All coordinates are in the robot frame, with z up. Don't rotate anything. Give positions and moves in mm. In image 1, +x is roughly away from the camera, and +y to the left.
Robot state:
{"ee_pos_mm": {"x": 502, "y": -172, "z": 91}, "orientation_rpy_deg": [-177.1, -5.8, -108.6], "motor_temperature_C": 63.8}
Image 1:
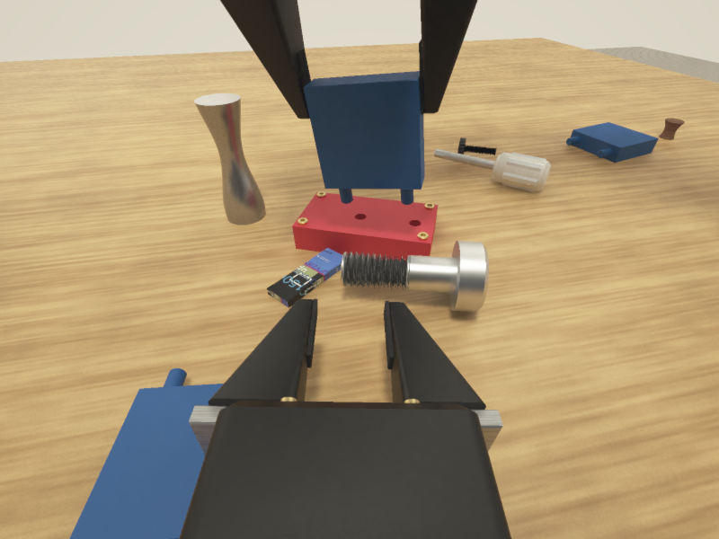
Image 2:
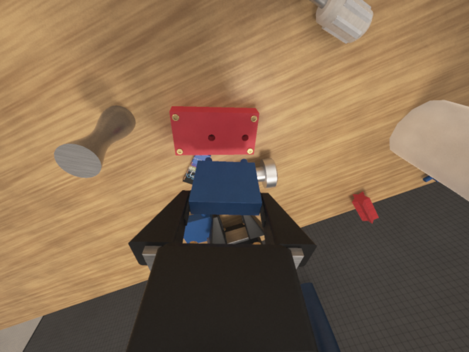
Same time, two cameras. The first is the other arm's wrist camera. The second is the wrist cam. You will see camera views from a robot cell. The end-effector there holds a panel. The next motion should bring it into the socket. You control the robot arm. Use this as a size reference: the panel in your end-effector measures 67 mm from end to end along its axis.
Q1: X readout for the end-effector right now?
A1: 502 mm
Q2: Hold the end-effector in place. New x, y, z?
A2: {"x": 502, "y": -172, "z": 91}
